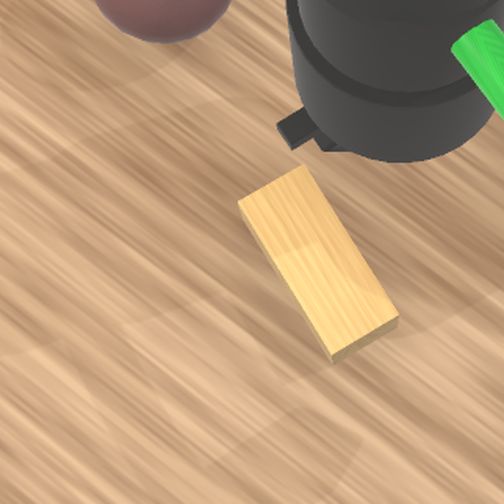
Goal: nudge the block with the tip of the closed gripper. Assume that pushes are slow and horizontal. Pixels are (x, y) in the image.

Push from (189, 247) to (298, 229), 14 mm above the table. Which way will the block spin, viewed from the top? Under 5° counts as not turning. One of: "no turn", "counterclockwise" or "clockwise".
clockwise
